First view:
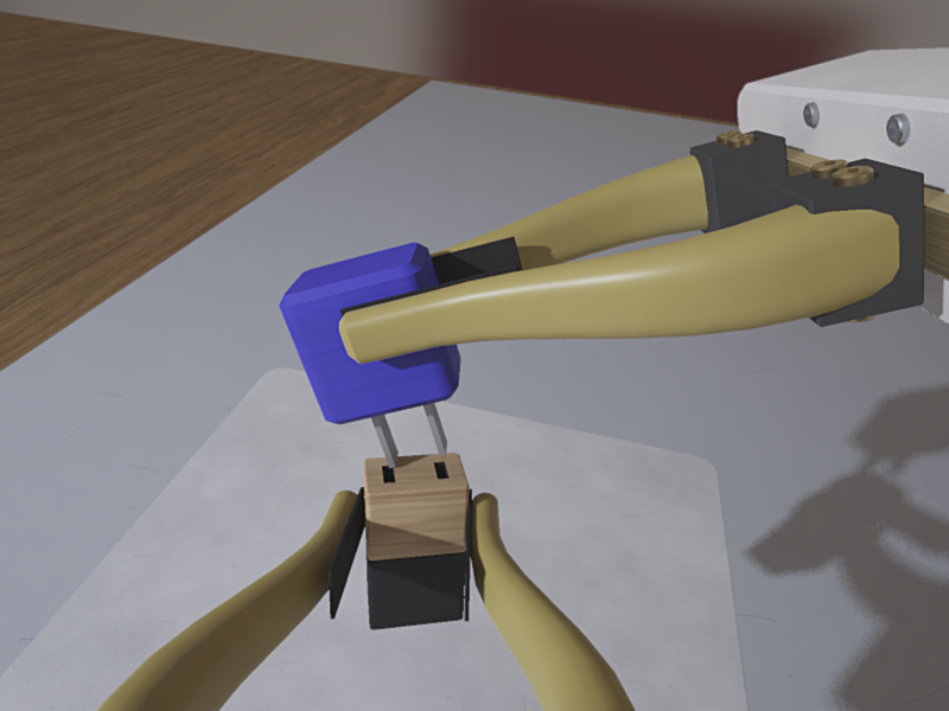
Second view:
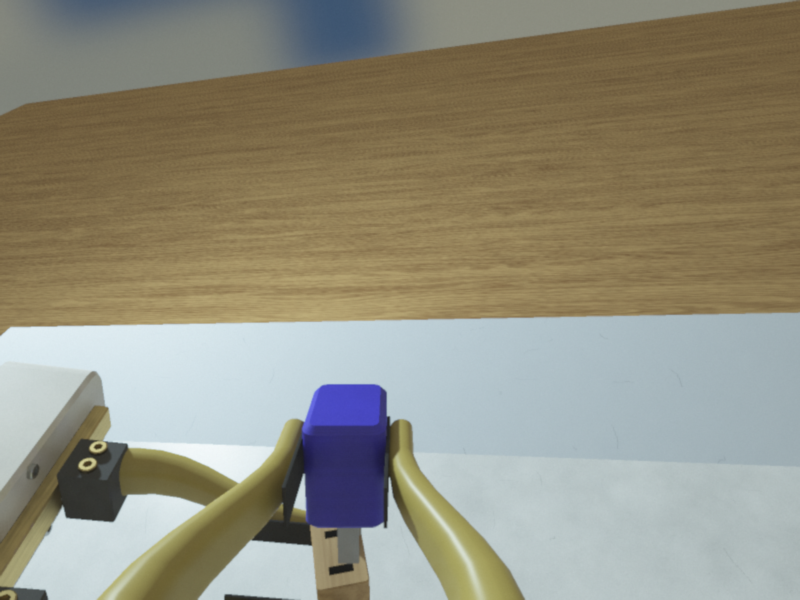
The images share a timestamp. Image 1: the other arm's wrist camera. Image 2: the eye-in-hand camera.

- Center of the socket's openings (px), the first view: [415, 472]
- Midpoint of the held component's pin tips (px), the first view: [419, 456]
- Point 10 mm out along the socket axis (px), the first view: [415, 435]
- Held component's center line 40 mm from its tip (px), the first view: [367, 306]
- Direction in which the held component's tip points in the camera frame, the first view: [0.26, 0.89, 0.38]
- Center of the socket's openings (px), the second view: [338, 550]
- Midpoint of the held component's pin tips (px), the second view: [350, 548]
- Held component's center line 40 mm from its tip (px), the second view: [348, 432]
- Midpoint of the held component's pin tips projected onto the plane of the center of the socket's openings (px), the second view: [350, 552]
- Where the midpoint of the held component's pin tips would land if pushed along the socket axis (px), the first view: [419, 463]

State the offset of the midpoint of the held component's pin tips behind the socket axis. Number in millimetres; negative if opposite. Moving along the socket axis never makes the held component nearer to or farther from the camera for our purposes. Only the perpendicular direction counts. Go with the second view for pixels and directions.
-1.1

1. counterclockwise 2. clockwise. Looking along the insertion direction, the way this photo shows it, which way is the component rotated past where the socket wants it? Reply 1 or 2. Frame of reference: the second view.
2

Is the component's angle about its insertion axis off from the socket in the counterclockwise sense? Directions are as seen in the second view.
No.

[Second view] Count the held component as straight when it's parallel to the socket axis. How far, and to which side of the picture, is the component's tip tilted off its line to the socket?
2° to the left

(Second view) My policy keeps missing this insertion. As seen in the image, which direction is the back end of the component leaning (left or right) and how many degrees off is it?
Right, 2 degrees

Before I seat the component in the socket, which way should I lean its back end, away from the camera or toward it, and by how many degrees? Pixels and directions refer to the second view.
Toward the camera, by 17 degrees.

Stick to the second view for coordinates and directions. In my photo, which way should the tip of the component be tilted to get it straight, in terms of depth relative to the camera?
Away from the camera
